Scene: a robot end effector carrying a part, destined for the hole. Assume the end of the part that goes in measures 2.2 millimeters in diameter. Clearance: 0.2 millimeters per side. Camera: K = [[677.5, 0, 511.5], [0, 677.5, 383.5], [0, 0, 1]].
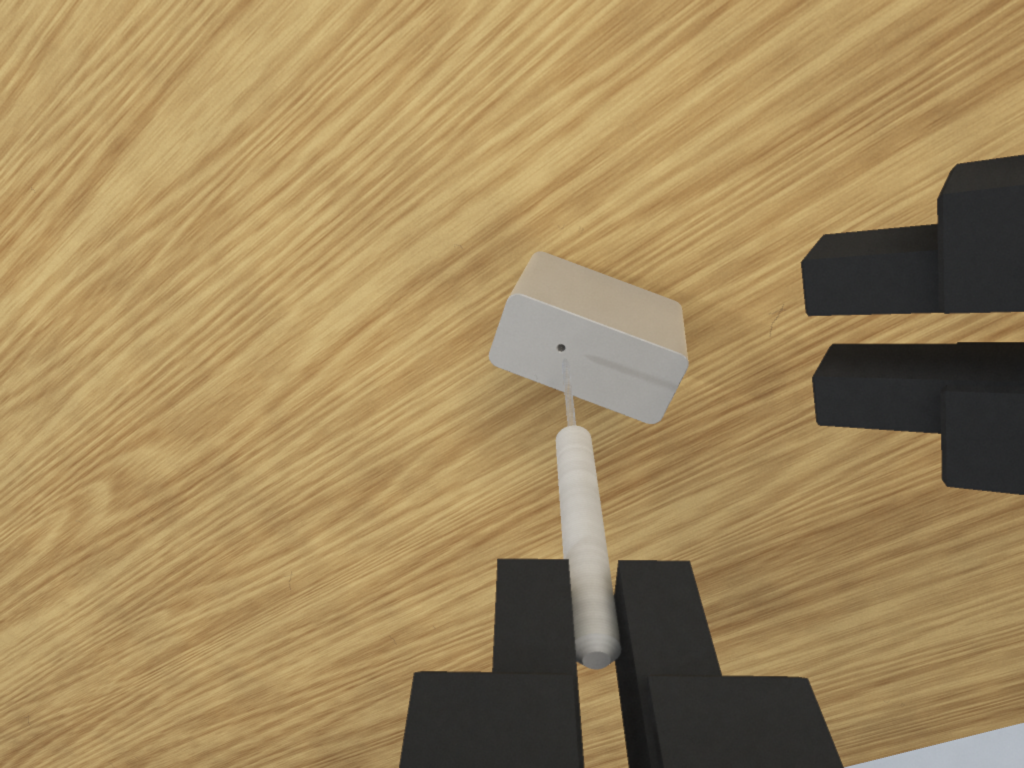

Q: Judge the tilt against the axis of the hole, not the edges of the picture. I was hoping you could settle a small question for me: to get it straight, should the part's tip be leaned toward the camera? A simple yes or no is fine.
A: No
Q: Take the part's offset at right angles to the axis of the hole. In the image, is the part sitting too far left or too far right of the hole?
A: Right
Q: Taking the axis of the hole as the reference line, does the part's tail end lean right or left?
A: right
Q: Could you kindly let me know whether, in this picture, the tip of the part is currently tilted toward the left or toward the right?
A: The tip is tilted toward the left.
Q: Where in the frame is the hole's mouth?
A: (561,348)
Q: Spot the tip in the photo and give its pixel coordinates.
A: (564,358)
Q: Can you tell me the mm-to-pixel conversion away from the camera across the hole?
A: 3.0
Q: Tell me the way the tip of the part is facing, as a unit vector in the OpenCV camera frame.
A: [0.02, -0.52, 0.85]
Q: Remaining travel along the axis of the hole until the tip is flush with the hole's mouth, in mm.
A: 6.3 mm
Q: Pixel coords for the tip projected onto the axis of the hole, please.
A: (558,356)
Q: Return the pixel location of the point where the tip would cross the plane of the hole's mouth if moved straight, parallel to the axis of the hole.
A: (567,349)
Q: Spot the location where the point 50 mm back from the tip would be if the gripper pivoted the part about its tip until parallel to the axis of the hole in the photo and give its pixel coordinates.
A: (540,445)
